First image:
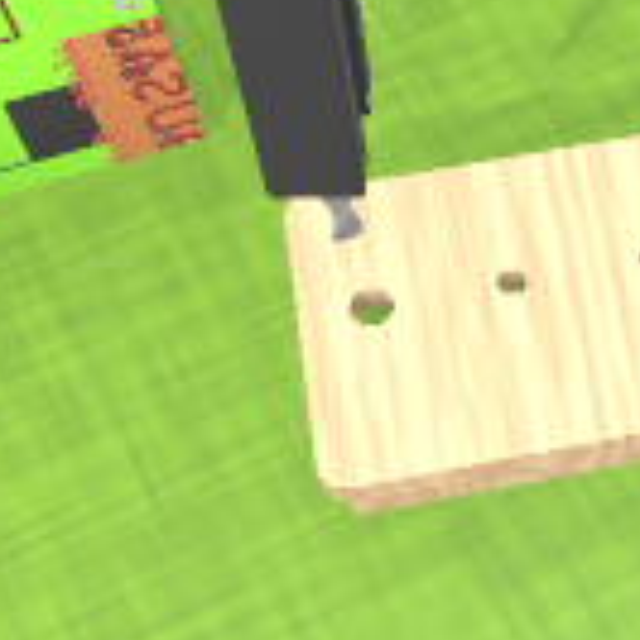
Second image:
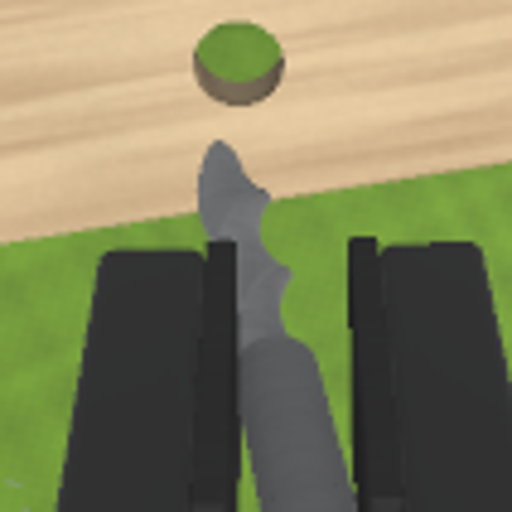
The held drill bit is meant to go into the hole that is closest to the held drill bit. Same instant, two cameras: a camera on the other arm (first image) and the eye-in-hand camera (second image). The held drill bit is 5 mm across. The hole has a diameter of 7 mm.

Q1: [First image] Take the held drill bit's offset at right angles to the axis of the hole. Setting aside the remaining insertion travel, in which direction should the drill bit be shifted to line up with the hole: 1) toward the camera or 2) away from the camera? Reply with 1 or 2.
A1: 1

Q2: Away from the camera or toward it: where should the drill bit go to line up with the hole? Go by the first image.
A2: Toward it
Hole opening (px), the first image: (371, 306)
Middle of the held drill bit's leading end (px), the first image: (347, 232)
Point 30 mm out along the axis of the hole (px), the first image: (339, 196)
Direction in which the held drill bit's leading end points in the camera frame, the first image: [-0.02, 0.40, 0.92]
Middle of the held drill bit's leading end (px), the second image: (227, 172)
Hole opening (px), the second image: (238, 64)
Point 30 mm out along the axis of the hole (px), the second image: (233, 222)
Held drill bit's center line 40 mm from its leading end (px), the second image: (293, 445)
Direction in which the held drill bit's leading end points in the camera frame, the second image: [-0.20, -0.39, 0.90]
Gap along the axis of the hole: 20.1 mm
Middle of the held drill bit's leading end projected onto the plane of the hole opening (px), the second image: (231, 71)
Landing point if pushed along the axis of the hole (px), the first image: (368, 304)

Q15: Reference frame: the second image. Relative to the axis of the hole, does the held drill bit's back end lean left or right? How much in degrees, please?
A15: Right, 6°

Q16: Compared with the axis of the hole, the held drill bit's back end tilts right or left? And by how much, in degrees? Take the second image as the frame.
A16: Right, 6°
